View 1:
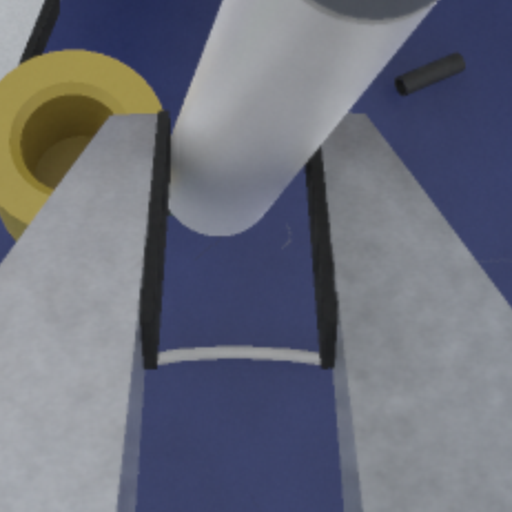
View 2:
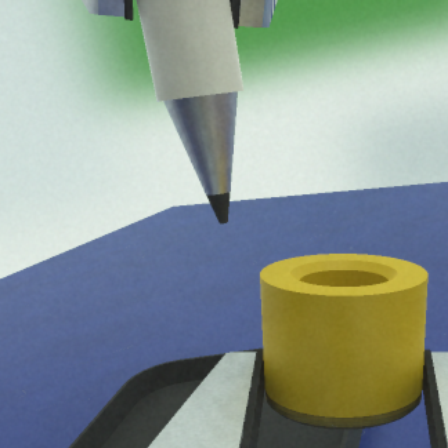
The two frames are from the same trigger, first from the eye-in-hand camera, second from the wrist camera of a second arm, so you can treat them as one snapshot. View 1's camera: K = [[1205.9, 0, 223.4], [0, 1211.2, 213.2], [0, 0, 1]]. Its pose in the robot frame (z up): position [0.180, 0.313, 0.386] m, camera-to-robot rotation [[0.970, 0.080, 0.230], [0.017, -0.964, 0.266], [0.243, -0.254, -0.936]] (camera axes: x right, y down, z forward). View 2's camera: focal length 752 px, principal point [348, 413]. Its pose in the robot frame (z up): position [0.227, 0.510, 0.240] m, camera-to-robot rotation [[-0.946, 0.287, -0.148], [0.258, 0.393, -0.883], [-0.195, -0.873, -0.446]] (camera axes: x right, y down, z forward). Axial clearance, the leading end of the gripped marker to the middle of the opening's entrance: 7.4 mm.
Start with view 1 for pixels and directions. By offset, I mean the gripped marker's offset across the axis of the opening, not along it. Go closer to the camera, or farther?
Farther.
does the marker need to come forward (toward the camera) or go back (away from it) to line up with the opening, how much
back, 17.2 mm
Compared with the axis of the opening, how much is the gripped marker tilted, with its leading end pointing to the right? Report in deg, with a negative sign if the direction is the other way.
-6.0
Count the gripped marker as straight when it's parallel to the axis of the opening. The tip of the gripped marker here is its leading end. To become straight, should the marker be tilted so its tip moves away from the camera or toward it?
It should be tilted so its tip moves toward the camera.
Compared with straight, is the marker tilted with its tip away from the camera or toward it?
It's tilted with its tip away from the camera.
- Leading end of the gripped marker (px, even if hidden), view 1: [195, 217]
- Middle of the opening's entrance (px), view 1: [71, 139]
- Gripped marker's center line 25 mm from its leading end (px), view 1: [219, 174]
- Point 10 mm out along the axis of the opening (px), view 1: [66, 117]
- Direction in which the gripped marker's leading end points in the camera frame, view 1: [-0.15, 0.23, 0.96]
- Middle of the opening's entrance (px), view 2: [344, 272]
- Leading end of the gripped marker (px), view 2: [223, 223]
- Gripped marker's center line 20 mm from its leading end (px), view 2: [203, 112]
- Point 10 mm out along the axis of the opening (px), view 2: [344, 218]
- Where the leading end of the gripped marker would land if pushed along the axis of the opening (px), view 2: [226, 260]
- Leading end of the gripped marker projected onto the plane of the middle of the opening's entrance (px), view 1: [194, 230]
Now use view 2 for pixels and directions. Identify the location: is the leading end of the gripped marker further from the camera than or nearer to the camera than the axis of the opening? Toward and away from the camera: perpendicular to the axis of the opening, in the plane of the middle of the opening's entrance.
Further
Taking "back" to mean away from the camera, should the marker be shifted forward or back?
forward
